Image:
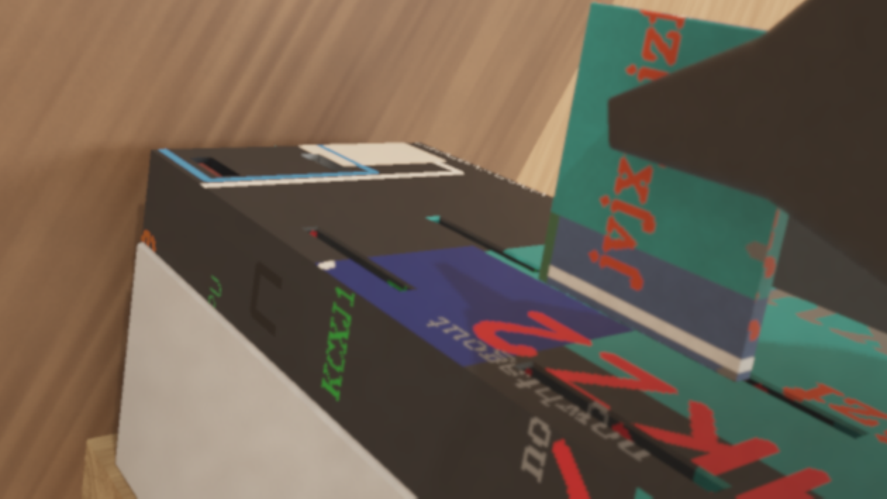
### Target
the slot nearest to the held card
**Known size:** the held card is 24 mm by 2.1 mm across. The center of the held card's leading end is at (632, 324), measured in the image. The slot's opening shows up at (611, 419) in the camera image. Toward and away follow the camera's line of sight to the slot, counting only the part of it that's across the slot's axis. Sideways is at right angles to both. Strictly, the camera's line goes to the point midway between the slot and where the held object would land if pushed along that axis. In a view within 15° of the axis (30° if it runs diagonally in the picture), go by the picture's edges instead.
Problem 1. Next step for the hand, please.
It's lined up and straight, so guide it straight in.
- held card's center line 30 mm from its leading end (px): (693, 39)
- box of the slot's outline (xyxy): [518, 363, 725, 490]
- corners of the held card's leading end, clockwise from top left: (537, 279), (550, 278), (748, 380), (735, 383)
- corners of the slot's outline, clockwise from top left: (518, 366), (533, 363), (725, 484), (710, 490)
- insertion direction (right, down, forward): [-0.12, 0.98, 0.18]
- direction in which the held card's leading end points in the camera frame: [-0.12, 0.98, 0.18]
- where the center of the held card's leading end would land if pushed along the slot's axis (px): (612, 419)
